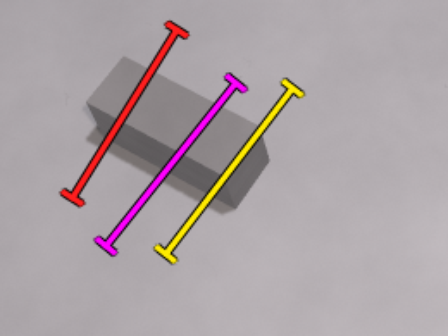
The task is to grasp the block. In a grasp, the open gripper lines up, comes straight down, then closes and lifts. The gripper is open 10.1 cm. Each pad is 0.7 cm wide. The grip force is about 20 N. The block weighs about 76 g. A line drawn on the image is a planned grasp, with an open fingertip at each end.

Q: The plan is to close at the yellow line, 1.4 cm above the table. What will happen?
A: It's held firmly, and lifts cleanly.
